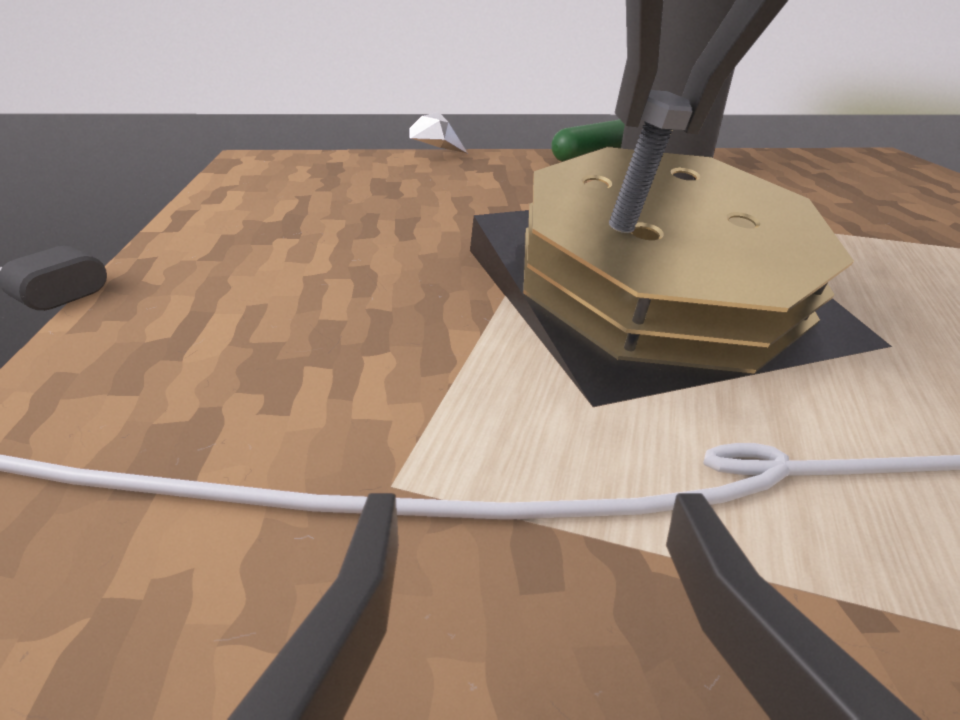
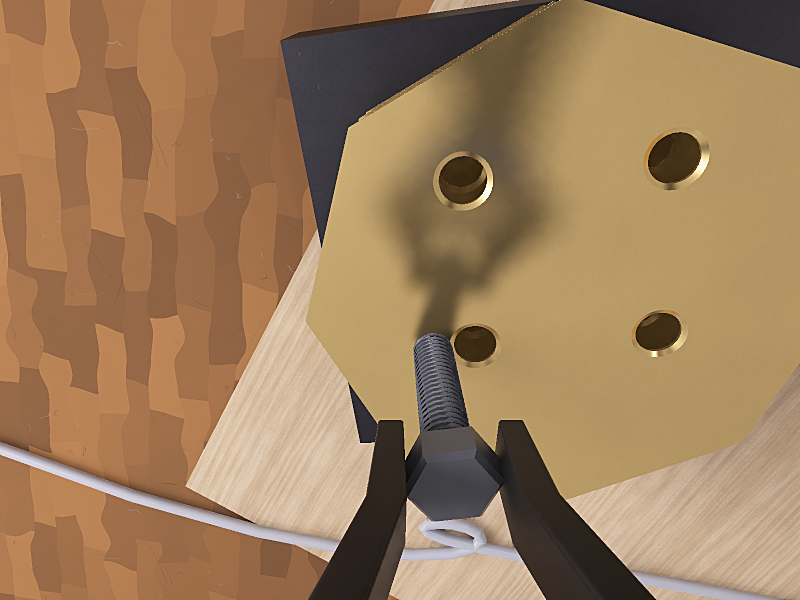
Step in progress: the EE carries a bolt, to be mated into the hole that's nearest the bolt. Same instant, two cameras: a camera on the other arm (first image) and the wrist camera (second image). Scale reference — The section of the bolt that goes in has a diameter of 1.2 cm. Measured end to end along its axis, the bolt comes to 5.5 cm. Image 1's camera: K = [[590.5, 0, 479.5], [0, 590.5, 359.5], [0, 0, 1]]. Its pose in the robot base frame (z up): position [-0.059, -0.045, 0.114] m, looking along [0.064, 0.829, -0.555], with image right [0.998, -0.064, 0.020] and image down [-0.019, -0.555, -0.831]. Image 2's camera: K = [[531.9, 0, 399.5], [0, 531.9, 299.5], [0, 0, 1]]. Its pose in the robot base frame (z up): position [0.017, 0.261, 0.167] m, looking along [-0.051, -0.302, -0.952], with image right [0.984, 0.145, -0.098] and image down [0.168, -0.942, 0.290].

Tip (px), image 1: (621, 226)
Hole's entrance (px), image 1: (646, 231)
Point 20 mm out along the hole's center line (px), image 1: (658, 189)
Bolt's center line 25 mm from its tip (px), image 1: (640, 173)
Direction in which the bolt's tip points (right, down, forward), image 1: [-0.17, 0.74, 0.65]
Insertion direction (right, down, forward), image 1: [-0.07, 0.74, 0.67]
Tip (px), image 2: (432, 349)
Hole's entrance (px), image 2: (475, 346)
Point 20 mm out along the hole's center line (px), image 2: (478, 384)
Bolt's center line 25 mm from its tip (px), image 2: (440, 400)
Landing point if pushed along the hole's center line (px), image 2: (432, 344)
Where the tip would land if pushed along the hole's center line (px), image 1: (619, 232)
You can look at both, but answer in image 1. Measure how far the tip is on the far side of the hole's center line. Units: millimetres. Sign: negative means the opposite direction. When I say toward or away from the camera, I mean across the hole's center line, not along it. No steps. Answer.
-6.2
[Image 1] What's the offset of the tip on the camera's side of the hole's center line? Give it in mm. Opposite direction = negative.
6.2
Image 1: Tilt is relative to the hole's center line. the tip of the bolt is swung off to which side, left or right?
left
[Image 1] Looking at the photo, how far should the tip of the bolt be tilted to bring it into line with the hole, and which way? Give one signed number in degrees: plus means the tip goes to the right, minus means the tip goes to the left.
5°
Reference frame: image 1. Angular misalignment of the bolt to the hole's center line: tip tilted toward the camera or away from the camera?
Toward
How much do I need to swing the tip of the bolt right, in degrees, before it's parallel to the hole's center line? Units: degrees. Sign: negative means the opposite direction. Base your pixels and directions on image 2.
6
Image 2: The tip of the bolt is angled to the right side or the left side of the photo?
It is angled to the left side.
